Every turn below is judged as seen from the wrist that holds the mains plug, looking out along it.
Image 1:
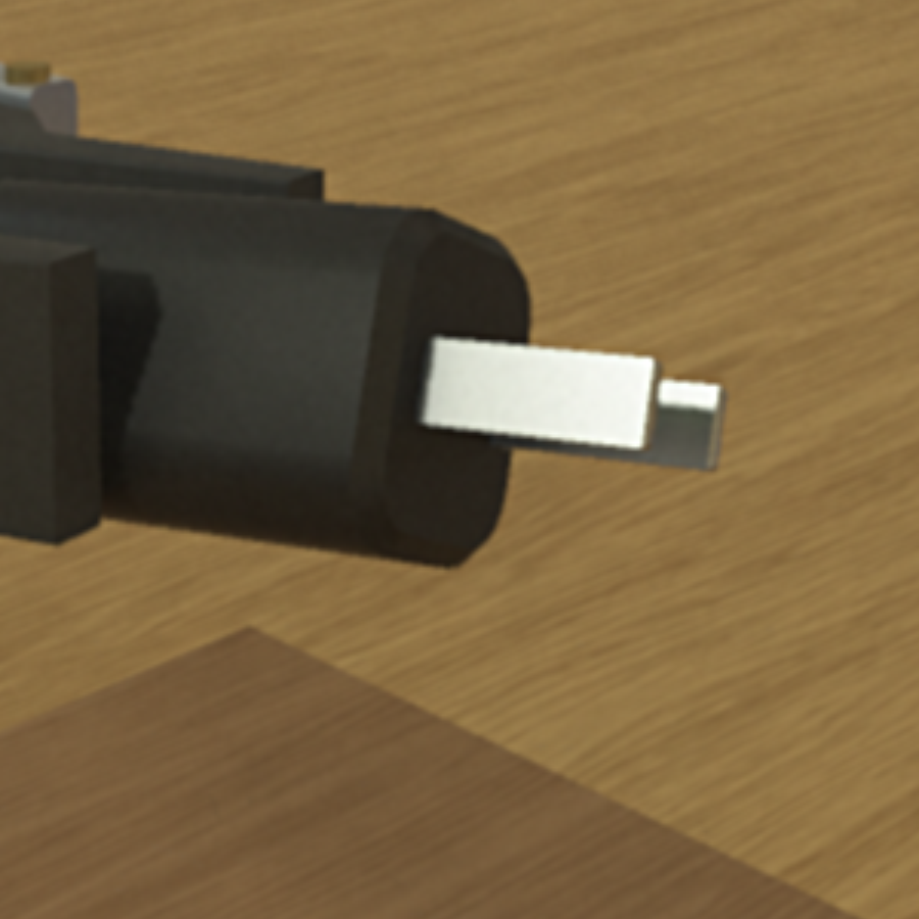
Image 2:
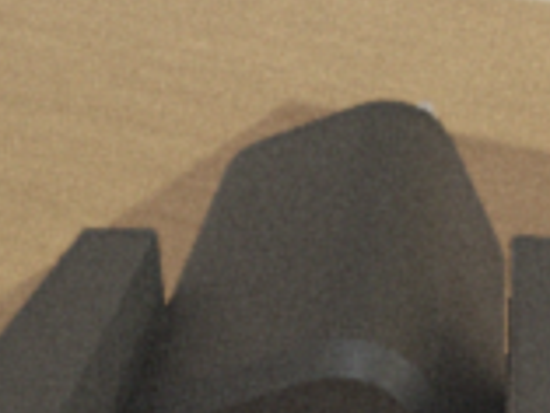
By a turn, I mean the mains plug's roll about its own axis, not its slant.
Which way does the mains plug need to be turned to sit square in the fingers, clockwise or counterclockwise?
Clockwise

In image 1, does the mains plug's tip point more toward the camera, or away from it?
Toward

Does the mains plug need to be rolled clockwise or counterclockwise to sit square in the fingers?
Clockwise

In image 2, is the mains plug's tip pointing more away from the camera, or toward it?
Away
